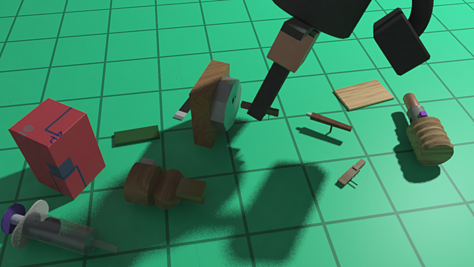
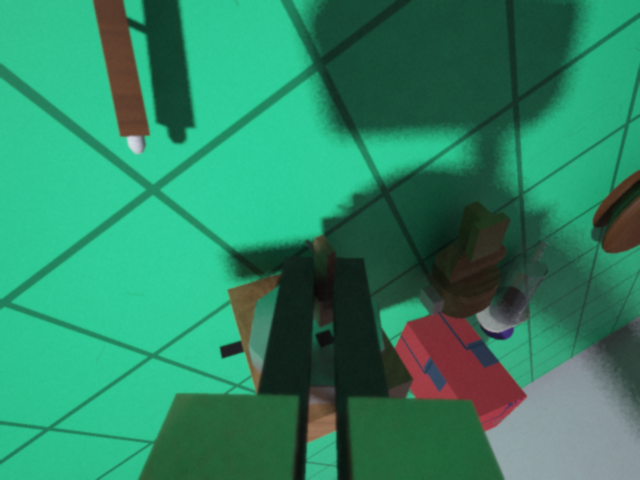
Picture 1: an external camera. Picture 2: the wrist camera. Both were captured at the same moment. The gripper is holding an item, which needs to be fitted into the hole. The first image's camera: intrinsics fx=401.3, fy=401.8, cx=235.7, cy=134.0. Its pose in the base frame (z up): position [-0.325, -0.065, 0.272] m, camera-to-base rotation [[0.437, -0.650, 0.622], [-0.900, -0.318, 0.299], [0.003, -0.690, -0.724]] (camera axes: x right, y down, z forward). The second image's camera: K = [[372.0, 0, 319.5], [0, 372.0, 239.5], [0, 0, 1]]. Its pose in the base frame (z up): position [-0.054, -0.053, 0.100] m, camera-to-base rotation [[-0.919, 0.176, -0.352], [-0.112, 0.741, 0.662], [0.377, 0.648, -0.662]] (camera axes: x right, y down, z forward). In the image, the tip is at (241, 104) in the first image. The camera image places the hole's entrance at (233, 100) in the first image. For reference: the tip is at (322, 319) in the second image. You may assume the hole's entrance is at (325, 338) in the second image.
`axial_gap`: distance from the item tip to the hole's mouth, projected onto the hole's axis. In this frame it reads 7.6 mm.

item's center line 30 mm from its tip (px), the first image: (274, 112)
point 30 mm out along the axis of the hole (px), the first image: (266, 108)
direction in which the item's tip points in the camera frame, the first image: [-0.94, -0.24, 0.23]
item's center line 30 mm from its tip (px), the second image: (324, 253)
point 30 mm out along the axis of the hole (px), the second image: (327, 278)
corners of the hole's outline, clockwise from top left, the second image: (314, 334), (329, 328), (335, 342), (320, 347)
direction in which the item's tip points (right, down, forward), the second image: [-0.01, 0.72, 0.70]
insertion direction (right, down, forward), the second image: [-0.01, 0.72, 0.70]
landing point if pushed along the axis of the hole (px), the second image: (322, 332)
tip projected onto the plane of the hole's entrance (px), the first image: (233, 102)
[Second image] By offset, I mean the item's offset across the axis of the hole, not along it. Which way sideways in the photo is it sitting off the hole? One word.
left
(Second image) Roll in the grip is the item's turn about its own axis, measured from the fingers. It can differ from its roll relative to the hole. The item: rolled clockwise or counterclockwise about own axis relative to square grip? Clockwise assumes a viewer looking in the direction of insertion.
counterclockwise
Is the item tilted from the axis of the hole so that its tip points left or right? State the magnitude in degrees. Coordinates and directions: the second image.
0 deg
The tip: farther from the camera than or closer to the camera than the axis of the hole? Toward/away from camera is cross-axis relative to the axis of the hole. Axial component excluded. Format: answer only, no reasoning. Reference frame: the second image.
farther
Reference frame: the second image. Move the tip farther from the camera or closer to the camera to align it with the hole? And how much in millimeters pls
closer, 2 mm
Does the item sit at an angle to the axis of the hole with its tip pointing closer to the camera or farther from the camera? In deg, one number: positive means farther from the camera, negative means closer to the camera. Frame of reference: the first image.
0
